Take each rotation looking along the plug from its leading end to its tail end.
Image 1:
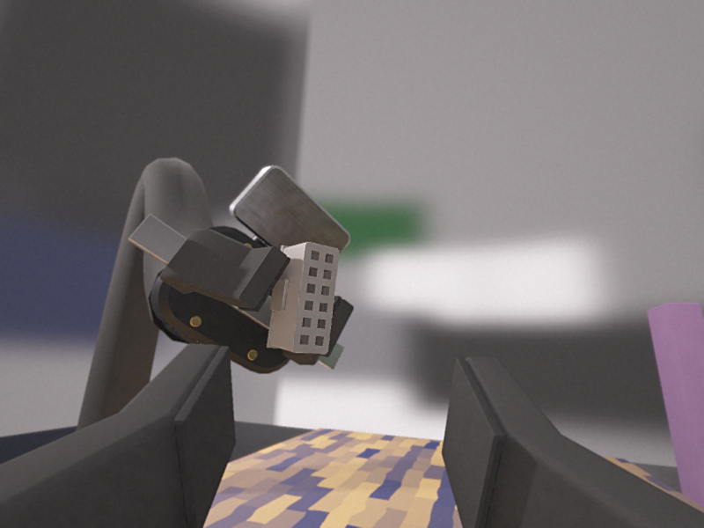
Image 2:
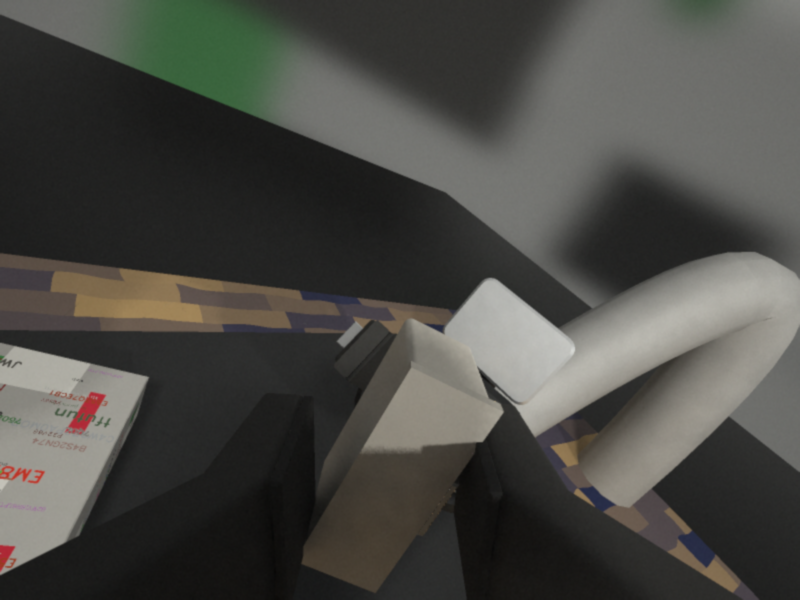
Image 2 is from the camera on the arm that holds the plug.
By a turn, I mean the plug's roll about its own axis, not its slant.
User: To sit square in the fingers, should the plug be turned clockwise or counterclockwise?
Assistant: Clockwise
